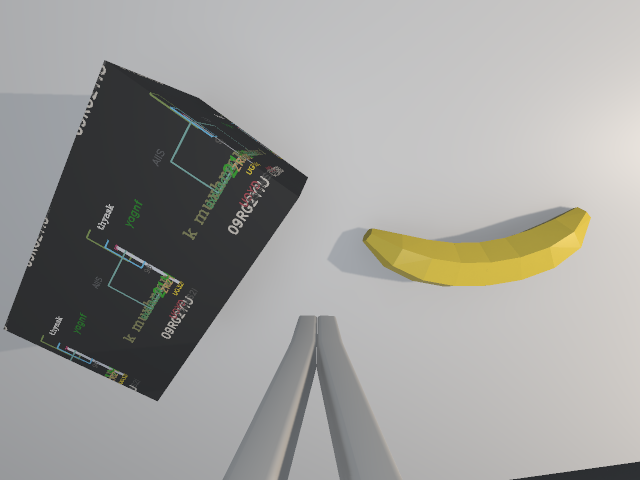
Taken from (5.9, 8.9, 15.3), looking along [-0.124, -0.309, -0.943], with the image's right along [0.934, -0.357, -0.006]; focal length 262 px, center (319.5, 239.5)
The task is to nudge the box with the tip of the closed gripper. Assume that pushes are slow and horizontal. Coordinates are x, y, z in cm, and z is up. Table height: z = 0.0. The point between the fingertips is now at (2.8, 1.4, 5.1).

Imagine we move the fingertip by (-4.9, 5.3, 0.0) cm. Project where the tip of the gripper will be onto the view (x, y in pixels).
(166, 266)

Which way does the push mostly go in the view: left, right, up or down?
left

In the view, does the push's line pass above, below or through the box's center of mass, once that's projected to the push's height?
Through it

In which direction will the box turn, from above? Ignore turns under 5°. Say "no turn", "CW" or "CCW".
no turn
